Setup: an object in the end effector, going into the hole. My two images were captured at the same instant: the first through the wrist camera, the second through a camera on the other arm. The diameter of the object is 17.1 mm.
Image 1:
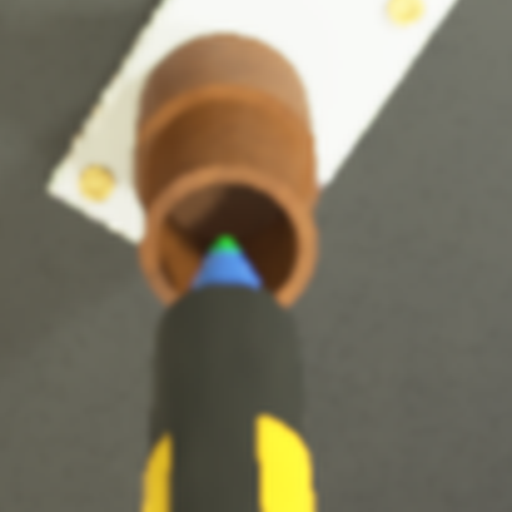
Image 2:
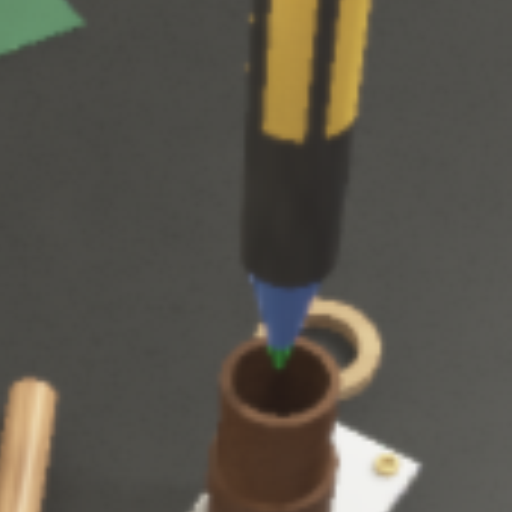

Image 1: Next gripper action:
Shift the object 1.5 mm farther from the camera. Then push it straight in.
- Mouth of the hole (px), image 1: (227, 248)
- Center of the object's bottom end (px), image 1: (224, 245)
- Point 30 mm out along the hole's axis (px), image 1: (230, 353)
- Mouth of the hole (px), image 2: (280, 378)
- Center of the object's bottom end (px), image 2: (278, 365)
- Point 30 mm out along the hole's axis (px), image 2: (290, 265)
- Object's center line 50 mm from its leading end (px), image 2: (297, 157)
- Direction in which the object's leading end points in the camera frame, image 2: [0.03, 0.55, 0.83]
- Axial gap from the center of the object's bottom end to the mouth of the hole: 2.2 mm
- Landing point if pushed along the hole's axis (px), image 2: (278, 372)
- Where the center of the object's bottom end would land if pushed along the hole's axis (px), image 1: (224, 238)
